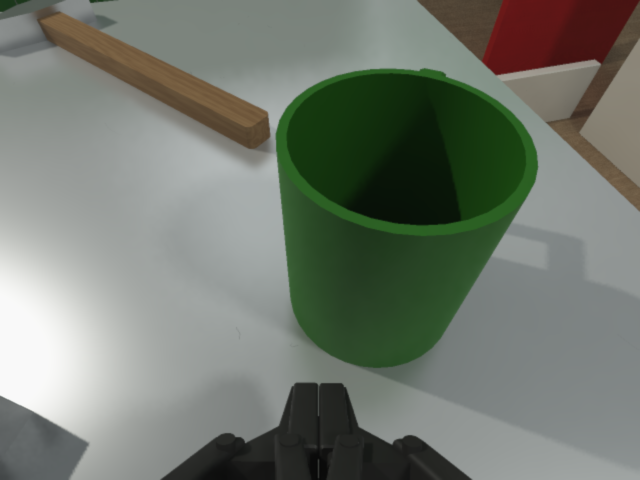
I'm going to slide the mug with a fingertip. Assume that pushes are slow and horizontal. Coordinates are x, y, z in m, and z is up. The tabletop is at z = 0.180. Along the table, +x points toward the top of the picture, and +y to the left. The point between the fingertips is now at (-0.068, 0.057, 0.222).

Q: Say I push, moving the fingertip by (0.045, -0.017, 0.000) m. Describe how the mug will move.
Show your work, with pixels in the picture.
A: The push goes from (318, 414) to (363, 292).
In the picture, it goes mostly up.
The center of mass is at (384, 229).
The push's line passes through the center of mass.
Pushing up, through the center of mass, slides it with almost no turn.
Answer: It slides along with almost no turn.
